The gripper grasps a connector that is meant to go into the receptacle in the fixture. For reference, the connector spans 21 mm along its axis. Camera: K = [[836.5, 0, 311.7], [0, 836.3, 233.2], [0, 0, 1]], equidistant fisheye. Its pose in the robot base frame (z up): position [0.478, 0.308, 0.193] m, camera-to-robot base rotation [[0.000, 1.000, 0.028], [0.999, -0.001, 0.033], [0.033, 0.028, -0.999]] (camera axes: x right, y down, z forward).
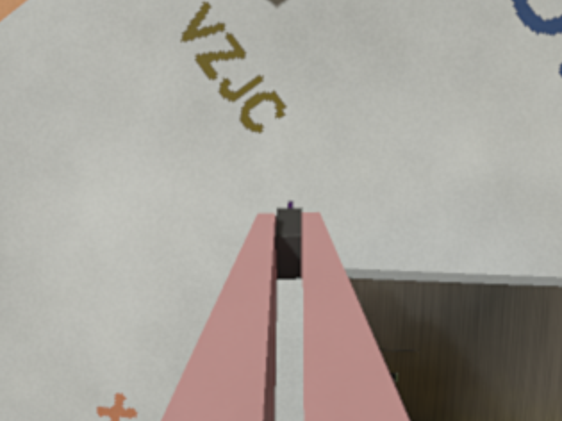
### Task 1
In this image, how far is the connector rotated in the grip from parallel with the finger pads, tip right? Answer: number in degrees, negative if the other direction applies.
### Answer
0

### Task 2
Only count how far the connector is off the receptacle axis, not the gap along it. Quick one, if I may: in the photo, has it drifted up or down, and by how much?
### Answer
Up, 35 mm

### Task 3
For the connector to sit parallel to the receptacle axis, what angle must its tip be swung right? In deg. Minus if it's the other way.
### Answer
-1

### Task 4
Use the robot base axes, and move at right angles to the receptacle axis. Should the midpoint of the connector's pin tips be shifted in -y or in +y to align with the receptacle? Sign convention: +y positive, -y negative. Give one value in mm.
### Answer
+20

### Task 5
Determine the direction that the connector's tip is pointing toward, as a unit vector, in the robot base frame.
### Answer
[-0.35, 0.02, -0.94]

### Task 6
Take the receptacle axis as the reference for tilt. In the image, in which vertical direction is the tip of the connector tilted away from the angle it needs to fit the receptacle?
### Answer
Up

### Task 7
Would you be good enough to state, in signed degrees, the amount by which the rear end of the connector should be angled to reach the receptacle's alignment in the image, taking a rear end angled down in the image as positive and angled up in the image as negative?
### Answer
-20°

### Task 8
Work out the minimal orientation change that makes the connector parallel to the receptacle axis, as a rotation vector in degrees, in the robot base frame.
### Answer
[-1, -20, 0]

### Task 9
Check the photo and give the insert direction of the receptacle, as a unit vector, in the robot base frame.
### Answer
[0.00, 0.00, -1.00]

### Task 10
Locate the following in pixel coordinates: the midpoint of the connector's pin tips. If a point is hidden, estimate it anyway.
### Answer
(291,212)

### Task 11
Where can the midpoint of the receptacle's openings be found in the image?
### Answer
(392,385)

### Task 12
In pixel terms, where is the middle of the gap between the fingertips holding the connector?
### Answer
(289,235)

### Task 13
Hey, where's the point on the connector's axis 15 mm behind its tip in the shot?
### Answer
(289,243)

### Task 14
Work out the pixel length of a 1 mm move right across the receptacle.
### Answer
4.9

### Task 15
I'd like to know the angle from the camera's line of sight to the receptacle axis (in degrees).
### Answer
14

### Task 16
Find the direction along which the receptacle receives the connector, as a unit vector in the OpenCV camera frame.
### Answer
[-0.03, -0.03, 1.00]

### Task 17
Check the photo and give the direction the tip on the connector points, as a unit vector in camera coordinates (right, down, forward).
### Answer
[-0.01, -0.37, 0.93]

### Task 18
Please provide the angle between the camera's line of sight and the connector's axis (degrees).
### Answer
21

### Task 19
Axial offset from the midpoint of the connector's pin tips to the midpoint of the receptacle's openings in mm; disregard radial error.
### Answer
Can't tell exactly from nearly end-on: probably 0 to 15 mm. A look from the side would settle it.

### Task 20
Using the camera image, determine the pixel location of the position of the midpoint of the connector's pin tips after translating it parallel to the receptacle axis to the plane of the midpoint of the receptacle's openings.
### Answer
(290,212)
